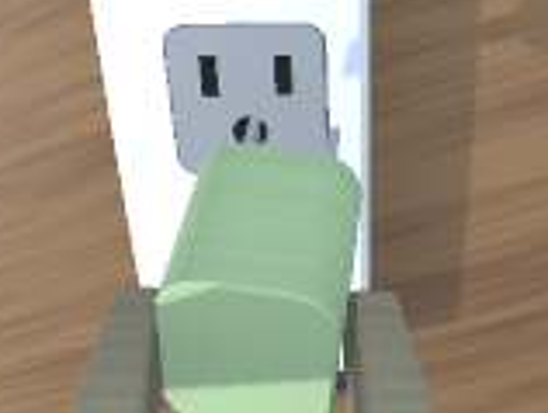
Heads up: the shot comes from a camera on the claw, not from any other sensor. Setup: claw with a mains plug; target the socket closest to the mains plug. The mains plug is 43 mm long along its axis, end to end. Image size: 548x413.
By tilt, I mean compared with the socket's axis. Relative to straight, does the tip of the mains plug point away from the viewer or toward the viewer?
toward
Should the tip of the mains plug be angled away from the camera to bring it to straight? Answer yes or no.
yes
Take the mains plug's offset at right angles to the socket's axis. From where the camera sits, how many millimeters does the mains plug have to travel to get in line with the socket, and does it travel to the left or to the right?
9.4 mm, to the left
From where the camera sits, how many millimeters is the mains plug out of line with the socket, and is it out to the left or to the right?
9.4 mm, to the right
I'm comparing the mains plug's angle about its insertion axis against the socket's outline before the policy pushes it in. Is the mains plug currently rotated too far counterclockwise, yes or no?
No.
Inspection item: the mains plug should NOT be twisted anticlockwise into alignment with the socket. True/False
False
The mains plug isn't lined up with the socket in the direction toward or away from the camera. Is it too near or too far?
Too far
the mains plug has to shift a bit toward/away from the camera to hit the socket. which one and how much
toward, 2.2 mm
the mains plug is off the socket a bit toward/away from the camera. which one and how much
away, 2.2 mm
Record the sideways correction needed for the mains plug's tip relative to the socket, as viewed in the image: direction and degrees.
Left, 2°
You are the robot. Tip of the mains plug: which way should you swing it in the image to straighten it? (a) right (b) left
b
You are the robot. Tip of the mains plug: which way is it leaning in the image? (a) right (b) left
a
